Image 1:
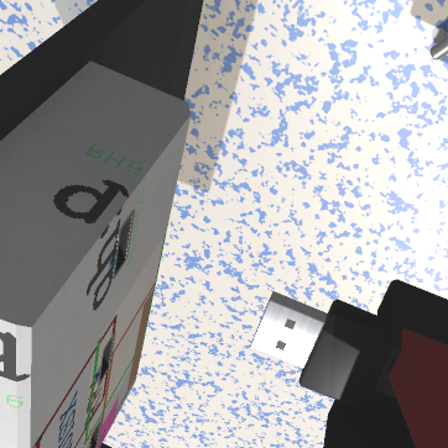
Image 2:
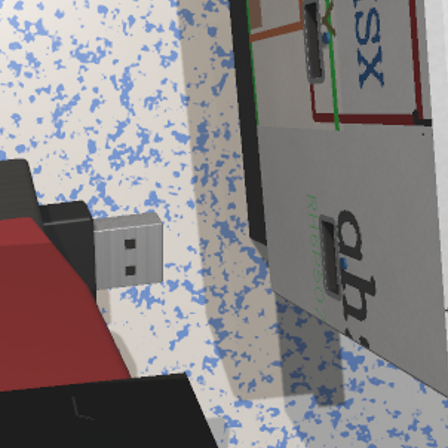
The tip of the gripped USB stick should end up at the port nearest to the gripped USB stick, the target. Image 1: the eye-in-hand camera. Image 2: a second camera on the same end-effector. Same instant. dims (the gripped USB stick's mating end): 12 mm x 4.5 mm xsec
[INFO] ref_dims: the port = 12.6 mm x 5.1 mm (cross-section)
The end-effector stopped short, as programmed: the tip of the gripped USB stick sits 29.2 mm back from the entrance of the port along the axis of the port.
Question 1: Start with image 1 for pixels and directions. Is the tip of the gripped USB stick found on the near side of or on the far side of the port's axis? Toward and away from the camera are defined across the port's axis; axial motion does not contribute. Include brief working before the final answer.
Image 1: tip at (261, 319), port at (123, 245)
Image 2: tip at (159, 247), port at (330, 257)
Let g be the gap along the axis, d the offset away from image 1's camera, and s the offset downward in image 1
s ≈ 4.0 mm
In image 1 it looks 29.3 mm out along the axis: 0.98 g + 0.22 d = 29.3
In image 2 it looks -5.0 mm across the axis (down is positive): -0.87 d - 0.49 s = -5.0
Solving: g = 29.1 mm, d = 3.5 mm
Final answer: far side

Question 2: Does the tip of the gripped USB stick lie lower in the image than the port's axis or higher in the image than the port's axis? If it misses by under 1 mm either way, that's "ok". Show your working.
Tip at (261, 319), port at (123, 245)
Gap along the axis ≈ 29.2 mm
Pushed straight in, it lands at (119, 265)
Its miss has a component of 20.8 px toward the bottom of the picture
Scale that way ≈ 5.18 px/mm
Offset = 20.8 / 5.18 = 4.0 mm
Final answer: lower

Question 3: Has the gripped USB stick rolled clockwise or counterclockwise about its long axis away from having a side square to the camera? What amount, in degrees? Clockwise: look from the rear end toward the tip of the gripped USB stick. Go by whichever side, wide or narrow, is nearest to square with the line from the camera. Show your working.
Across its tip, its midline runs from (251, 342) to (271, 294)
Square to the camera, that would run from (249, 346) to (272, 292)
So it's rolled about 28° counterclockwise
Final answer: 28° counterclockwise

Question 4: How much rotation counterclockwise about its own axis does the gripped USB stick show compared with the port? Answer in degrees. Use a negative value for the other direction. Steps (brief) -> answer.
Across its tip, its midline runs from (251, 342) to (271, 294)
Matched to the port, that would run from (254, 336) to (268, 300)
So it's rolled about 20° clockwise
Final answer: -20
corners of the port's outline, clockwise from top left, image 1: (132, 213), (125, 259), (114, 275), (121, 229)
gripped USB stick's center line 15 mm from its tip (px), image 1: (329, 346)
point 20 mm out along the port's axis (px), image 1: (223, 283)
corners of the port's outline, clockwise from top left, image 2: (321, 219), (334, 223), (339, 296), (326, 289)
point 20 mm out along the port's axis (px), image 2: (214, 270)
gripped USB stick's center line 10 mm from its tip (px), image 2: (102, 253)
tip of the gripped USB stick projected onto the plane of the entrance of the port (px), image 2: (329, 228)

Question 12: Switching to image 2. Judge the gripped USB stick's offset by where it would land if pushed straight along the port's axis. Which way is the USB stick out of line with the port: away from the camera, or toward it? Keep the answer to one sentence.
It is out of line toward the camera.
